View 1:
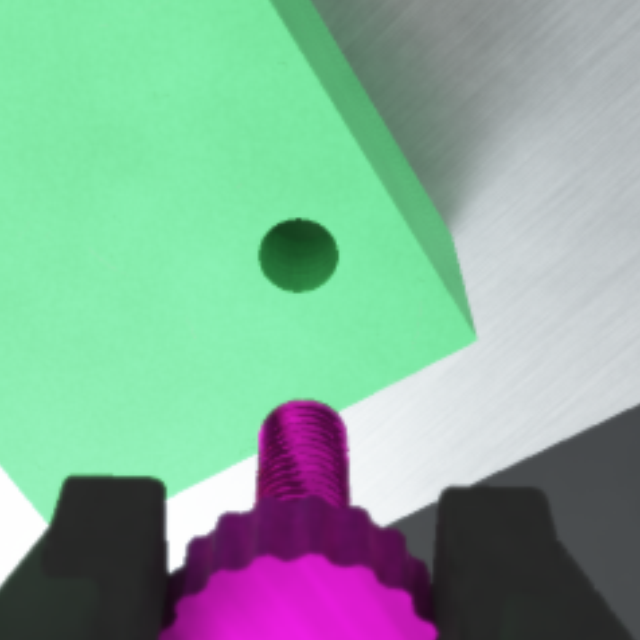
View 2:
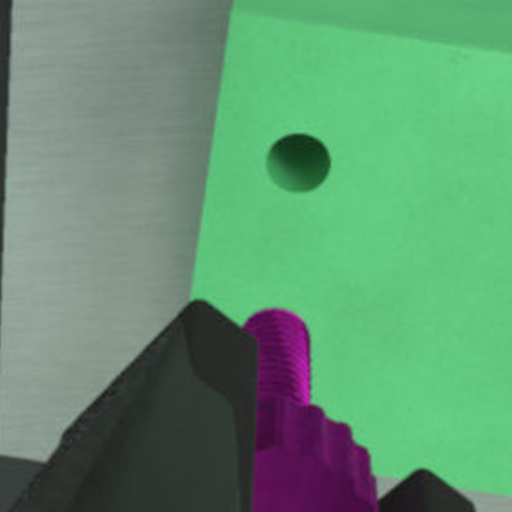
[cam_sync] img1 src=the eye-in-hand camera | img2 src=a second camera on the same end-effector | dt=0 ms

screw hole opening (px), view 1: (298, 256)
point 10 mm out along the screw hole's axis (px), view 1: (297, 289)
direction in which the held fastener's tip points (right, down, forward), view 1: [0.07, -0.45, 0.89]
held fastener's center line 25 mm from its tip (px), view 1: (299, 615)
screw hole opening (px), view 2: (298, 163)
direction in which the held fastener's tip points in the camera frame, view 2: [0.09, -0.49, 0.87]
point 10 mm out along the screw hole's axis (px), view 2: (297, 192)

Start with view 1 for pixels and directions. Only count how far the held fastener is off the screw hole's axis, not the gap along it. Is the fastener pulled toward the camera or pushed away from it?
pulled

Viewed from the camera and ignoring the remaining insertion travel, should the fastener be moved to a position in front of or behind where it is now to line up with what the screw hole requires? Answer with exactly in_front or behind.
behind
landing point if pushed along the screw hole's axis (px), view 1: (307, 240)
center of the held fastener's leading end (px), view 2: (274, 336)
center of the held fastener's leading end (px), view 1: (303, 436)
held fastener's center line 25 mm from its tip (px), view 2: (267, 487)
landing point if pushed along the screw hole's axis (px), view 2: (283, 168)
